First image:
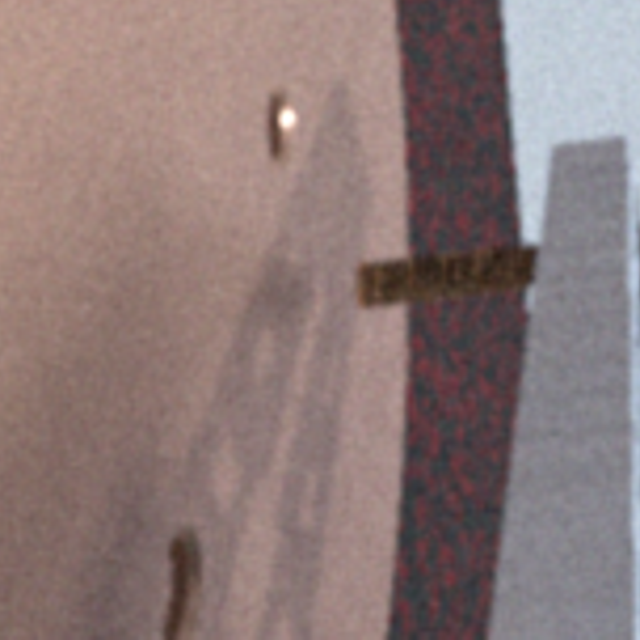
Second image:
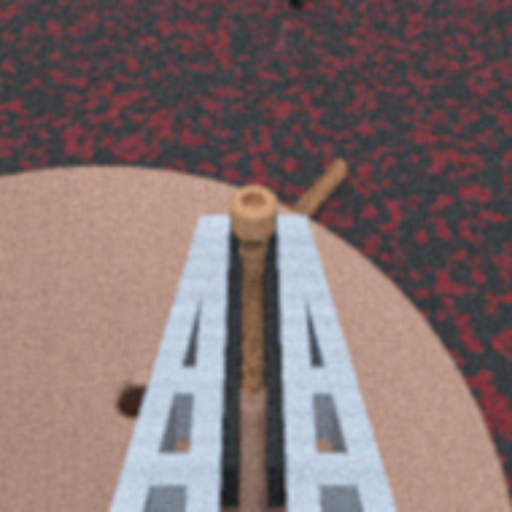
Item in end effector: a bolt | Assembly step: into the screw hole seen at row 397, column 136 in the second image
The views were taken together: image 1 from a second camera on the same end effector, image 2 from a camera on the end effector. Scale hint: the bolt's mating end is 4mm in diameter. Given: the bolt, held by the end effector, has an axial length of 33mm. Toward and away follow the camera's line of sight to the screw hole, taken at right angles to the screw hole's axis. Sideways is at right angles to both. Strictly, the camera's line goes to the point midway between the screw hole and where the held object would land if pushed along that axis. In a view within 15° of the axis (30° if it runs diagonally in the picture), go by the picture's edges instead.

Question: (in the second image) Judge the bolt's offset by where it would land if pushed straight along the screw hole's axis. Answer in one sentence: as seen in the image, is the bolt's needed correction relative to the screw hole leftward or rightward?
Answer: Its needed correction is leftward.

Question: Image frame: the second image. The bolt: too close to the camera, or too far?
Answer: Too close

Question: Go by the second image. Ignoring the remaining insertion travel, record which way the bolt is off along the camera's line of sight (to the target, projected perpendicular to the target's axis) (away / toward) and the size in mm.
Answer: Toward, 2 mm
